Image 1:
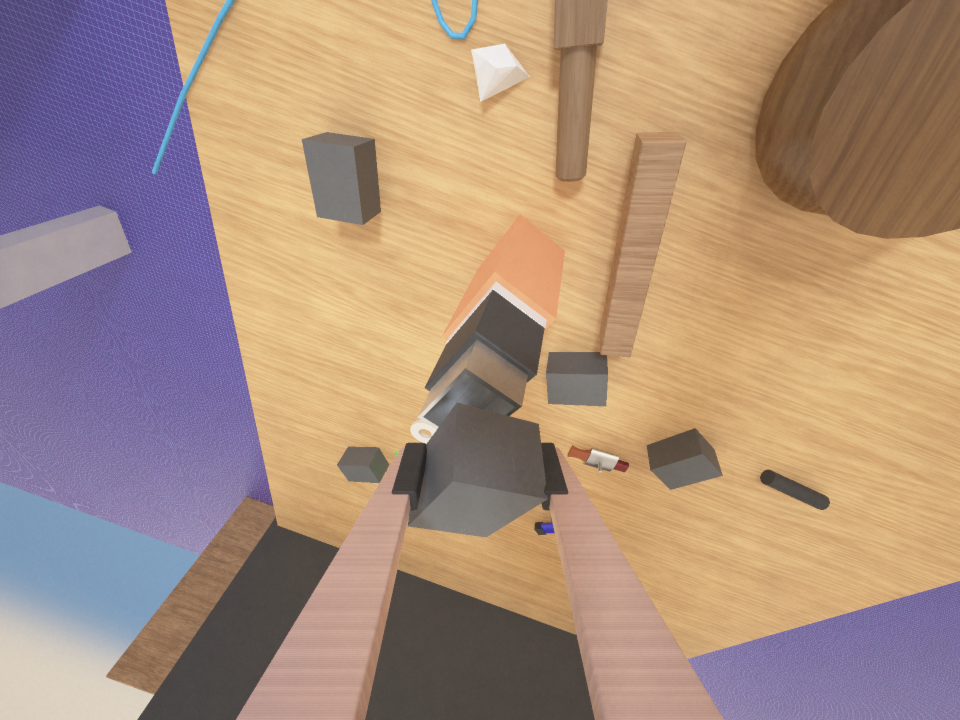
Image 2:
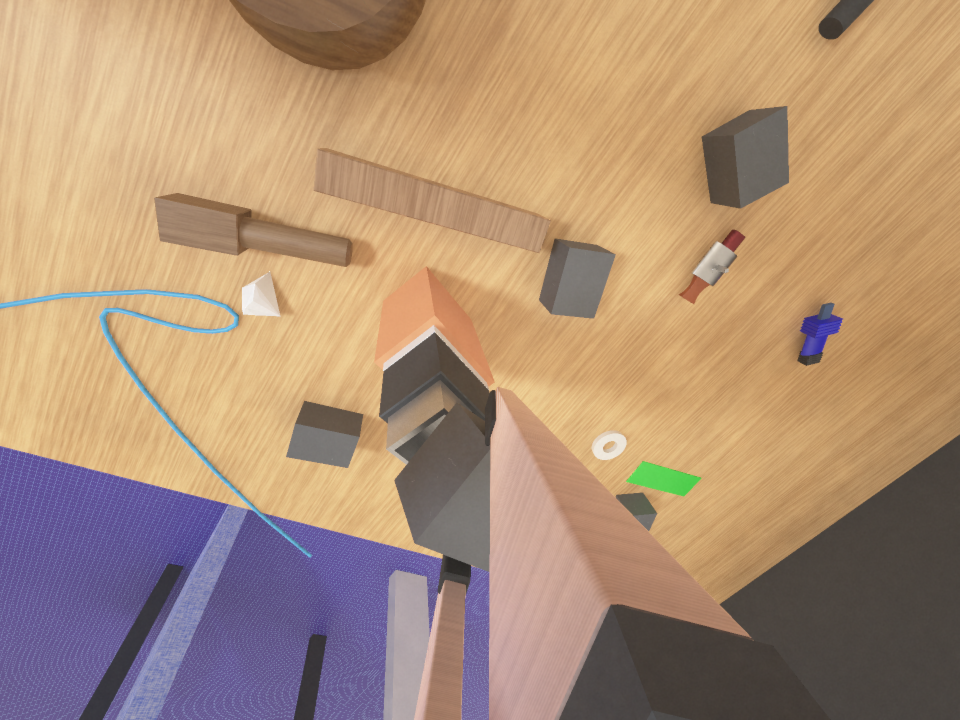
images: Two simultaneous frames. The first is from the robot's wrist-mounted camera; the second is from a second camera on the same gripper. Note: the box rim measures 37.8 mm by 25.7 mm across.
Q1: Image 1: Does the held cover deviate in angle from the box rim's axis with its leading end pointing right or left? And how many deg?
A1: left, 15°
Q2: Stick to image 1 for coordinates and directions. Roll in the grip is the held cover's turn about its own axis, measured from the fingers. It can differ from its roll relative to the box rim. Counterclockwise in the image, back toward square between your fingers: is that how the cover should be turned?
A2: Yes
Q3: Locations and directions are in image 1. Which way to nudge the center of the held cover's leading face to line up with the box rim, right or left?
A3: left
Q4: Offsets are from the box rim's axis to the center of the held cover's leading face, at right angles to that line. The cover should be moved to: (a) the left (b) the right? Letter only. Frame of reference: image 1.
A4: a
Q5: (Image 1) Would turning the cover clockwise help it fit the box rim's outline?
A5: Yes.
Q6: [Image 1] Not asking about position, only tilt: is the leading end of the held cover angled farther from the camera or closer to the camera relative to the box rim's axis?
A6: closer
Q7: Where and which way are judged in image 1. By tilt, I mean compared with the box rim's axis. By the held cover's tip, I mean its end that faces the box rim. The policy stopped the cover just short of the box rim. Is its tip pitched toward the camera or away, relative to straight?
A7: Its tip is pitched toward the camera.
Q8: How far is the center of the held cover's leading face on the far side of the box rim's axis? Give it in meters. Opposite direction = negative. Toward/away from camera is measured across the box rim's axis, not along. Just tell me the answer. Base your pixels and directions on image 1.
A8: 0.005
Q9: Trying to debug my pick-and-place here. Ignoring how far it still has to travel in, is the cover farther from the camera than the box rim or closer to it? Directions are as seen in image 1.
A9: Farther
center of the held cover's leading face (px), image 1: [473, 441]
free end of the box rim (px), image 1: [466, 412]
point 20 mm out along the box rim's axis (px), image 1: [452, 453]
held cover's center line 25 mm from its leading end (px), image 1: [472, 507]
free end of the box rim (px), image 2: [449, 458]
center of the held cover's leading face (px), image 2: [472, 467]
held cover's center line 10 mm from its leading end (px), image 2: [484, 485]
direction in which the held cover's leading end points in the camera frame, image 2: [-0.39, -0.32, 0.86]
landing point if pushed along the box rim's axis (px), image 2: [469, 450]
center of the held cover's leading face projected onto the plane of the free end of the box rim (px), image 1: [478, 424]
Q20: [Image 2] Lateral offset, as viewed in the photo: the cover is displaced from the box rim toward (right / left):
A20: Right
